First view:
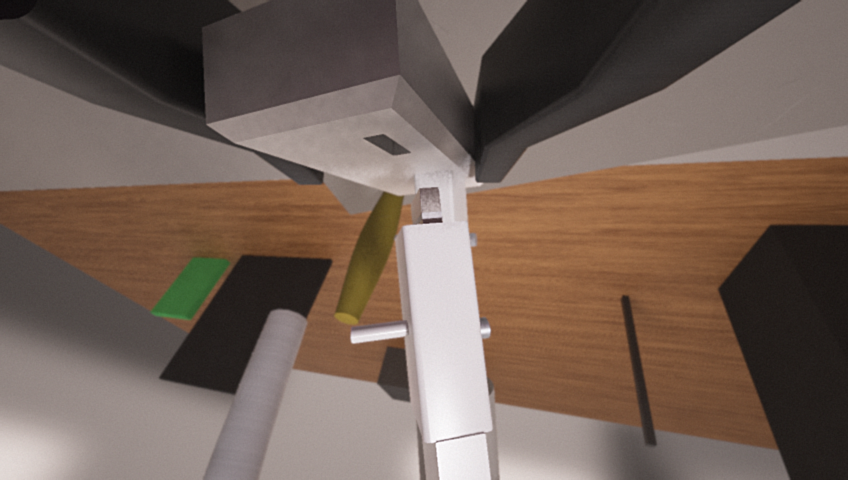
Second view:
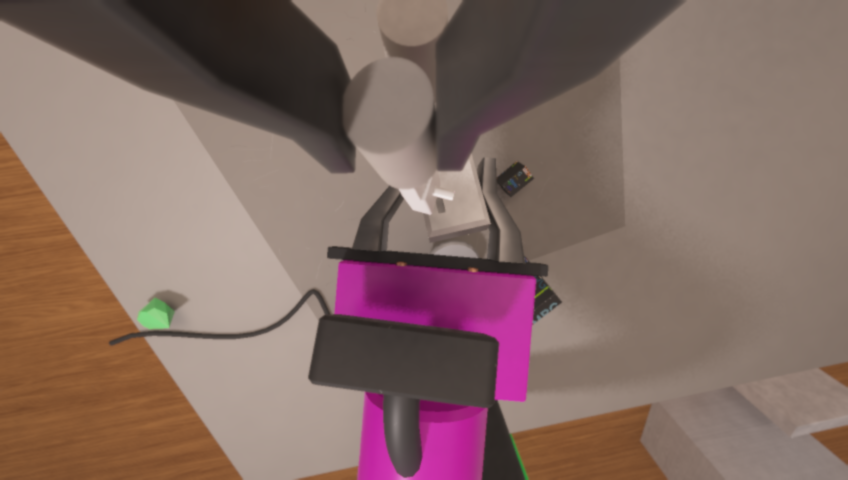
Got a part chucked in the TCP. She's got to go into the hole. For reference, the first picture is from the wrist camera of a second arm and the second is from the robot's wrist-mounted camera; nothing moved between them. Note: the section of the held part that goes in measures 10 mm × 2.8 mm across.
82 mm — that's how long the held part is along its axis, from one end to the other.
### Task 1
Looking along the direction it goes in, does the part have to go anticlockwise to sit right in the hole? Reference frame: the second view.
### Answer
Yes

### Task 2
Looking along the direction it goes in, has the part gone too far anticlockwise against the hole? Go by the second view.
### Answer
No

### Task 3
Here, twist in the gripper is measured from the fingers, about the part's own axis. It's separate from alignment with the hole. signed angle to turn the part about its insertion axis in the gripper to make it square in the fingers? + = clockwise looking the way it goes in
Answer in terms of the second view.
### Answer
-17°

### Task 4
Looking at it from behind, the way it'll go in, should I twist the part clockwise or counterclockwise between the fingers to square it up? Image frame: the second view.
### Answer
counterclockwise

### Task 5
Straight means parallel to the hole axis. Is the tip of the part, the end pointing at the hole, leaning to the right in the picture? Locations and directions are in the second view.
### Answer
Yes

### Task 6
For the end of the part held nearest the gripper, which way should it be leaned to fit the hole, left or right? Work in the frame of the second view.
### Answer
right

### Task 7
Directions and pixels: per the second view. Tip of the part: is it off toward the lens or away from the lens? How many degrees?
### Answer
Away from the lens, 4°

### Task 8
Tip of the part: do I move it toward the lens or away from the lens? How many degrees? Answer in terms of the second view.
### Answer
Toward the lens, 4°

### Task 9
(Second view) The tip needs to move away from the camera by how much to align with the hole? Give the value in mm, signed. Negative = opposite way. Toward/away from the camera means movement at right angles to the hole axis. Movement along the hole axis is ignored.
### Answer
1

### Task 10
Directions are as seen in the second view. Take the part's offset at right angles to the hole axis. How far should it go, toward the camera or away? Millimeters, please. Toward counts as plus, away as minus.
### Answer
-1 mm

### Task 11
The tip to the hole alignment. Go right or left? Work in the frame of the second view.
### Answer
right

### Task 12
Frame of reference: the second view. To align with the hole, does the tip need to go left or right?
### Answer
right
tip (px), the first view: (423, 196)
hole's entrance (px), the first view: (389, 146)
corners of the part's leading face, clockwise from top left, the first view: (419, 187), (438, 186), (426, 202), (411, 204)
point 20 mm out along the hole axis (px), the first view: (396, 271)
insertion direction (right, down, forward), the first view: [-0.06, -1.00, 0.03]
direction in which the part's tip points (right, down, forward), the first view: [-0.11, -0.99, 0.11]
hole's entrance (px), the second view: (439, 202)
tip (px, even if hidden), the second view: (427, 199)
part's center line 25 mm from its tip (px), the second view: (420, 183)
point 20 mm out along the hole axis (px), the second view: (439, 187)
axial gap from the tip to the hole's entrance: 9 mm
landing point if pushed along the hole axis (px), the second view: (428, 204)
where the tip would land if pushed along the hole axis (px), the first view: (420, 140)

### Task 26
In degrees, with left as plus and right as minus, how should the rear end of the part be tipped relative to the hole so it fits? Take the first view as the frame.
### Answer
+2°

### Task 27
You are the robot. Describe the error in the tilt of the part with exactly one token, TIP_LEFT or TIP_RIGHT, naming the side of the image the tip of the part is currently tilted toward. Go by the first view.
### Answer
TIP_LEFT
